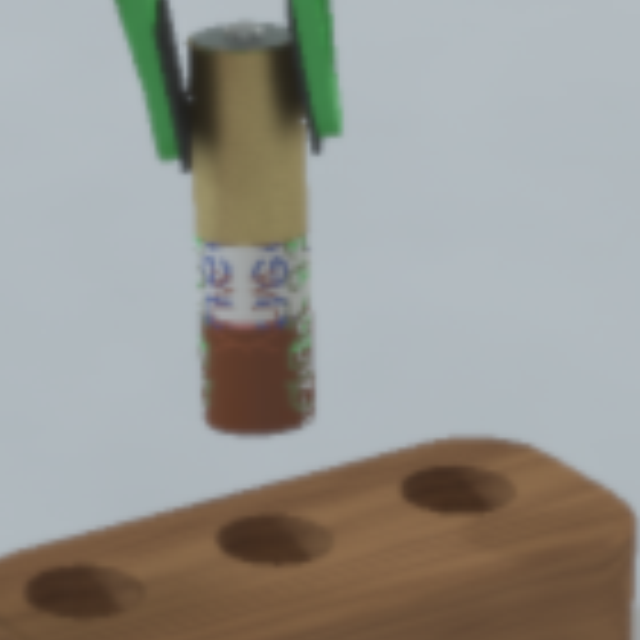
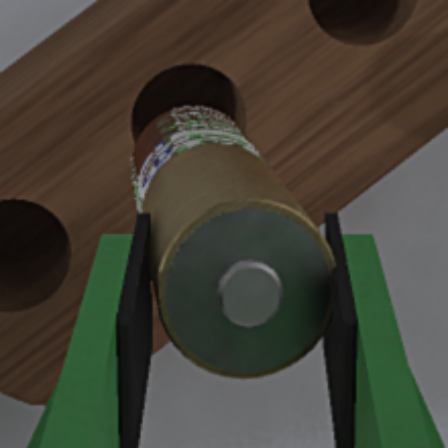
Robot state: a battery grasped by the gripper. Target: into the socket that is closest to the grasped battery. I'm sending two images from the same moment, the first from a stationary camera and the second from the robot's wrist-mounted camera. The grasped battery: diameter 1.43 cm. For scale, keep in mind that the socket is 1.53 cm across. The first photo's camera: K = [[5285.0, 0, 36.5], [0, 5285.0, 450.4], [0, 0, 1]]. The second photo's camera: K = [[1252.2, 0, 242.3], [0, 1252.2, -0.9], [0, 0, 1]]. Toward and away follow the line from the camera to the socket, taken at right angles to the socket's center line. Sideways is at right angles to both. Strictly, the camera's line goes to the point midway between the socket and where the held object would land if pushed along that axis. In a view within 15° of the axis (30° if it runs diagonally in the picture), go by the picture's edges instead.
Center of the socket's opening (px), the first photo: (274,539)
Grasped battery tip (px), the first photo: (259,420)
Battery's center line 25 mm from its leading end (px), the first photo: (251,230)
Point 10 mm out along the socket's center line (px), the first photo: (276,468)
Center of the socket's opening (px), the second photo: (189,121)
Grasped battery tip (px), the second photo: (191,166)
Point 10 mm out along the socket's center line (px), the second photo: (201,141)
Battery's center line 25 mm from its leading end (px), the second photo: (214,215)
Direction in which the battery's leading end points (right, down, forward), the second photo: [-0.13, -0.06, 0.99]
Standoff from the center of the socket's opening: 0.017 m
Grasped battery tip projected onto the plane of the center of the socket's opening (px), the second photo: (172,129)
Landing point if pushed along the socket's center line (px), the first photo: (257,542)
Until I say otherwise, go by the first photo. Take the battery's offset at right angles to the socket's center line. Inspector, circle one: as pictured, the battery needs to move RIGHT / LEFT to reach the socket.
Right
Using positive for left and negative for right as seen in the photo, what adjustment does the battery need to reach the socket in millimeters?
-2 mm
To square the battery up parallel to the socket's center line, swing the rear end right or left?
Right
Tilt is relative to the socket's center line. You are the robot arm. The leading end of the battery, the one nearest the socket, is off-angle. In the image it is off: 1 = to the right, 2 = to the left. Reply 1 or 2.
1
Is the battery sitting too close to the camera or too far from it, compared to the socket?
Too close
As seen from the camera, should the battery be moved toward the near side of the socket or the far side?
far
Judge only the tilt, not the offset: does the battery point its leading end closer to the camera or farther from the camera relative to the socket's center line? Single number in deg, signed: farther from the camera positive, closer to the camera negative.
-5.3
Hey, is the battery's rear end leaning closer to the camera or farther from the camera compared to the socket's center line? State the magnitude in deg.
5.3° farther
